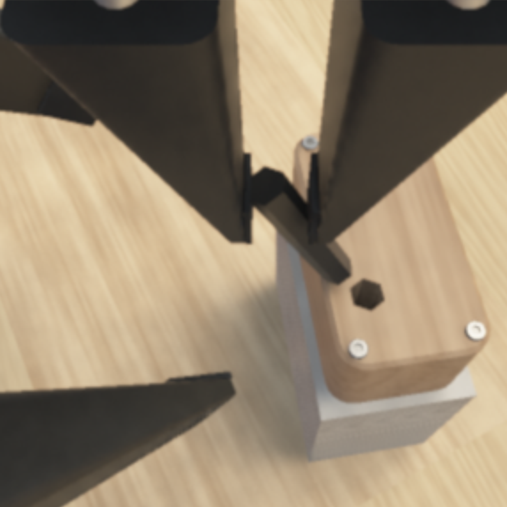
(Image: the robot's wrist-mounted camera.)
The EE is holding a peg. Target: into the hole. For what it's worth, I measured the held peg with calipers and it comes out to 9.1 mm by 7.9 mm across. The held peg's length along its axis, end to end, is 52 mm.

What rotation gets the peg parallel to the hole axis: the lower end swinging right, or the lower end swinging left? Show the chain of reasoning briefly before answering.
Lower end at [337, 270]
50 mm back along its center line: [269, 190]
If it were straight, that would be at [361, 156]
The difference has a component of 79.5 px left
At about 4.95 px/mm, that's 79.5 / 4.95 = 16.1 mm
Its back end leans asin(16.1 / 50) = 19° that way, so its lower end points right
Final answer: left

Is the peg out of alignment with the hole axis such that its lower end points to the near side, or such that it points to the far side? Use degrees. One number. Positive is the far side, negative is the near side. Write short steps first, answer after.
Lower end at [337, 270]
50 mm back along its center line: [269, 190]
If it were straight, that would be at [361, 156]
The difference has a component of 44.1 px to the near side
At about 4.11 px/mm, that's 44.1 / 4.11 = 10.7 mm
Its back end leans asin(10.7 / 50) = 12° that way, so its lower end points to the far side
Final answer: 12

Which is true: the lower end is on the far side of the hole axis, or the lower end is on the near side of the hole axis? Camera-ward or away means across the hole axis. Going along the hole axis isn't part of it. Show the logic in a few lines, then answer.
Lower end at [337, 270], hole at [367, 294]
Gap along the axis ≈ 2.8 mm
Pushed straight in, it lands at [336, 274]
Its miss has a component of 11.4 px to the far side
Scale that way ≈ 3.24 px/mm
Offset = 11.4 / 3.24 = 3.5 mm
Final answer: far side

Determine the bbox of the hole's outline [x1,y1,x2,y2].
[349, 278, 384, 310]

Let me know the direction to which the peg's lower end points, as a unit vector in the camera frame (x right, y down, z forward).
[0.37, 0.30, 0.88]

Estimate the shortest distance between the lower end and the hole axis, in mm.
10.1 mm
